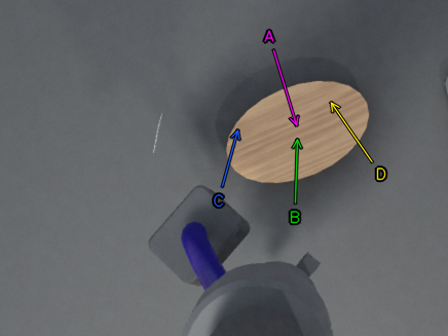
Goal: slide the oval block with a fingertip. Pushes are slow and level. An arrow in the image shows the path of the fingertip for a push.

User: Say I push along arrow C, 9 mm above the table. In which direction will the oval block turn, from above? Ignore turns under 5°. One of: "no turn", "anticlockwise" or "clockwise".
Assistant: clockwise
